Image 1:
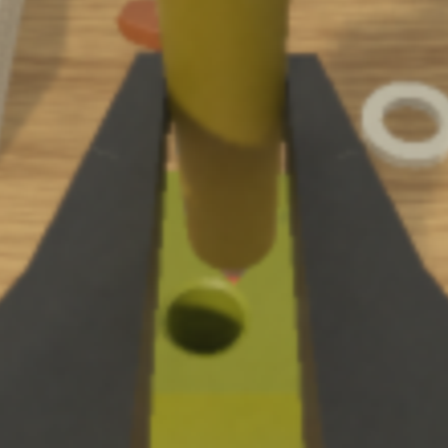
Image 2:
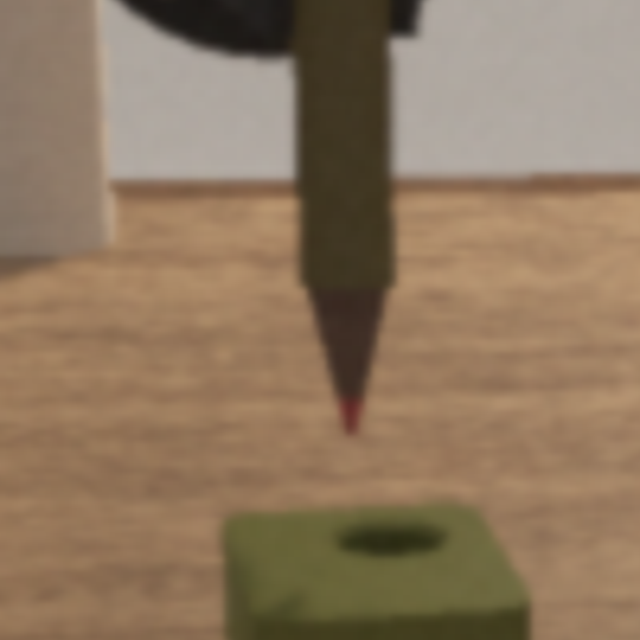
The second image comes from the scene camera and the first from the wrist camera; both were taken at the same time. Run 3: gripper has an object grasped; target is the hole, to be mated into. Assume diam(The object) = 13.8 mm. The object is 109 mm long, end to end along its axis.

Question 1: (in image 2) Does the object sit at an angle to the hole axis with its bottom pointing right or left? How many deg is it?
0°

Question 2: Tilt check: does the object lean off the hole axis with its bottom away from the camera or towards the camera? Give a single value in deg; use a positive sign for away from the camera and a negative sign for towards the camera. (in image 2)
-9

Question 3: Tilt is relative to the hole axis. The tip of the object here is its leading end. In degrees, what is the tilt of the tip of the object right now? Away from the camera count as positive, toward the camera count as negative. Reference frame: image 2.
-9°

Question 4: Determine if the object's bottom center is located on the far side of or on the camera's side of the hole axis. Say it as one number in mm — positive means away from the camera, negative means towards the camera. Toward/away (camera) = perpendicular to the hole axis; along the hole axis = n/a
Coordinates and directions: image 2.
-0.2

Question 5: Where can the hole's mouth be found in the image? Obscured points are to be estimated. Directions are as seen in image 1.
(204, 317)

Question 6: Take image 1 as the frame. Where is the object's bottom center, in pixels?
(233, 279)

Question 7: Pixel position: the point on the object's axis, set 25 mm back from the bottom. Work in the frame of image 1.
(231, 221)

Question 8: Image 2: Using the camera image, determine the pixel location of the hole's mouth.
(389, 537)

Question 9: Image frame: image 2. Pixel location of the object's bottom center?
(351, 435)

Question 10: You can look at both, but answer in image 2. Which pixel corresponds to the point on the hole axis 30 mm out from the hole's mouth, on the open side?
(386, 336)

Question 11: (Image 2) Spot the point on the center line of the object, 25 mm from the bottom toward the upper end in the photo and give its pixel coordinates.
(346, 260)

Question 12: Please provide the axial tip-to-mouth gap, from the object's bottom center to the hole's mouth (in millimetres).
15.5

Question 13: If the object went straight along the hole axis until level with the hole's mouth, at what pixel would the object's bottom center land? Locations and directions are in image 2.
(353, 538)

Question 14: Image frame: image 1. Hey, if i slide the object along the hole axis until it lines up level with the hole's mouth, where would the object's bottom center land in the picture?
(233, 319)
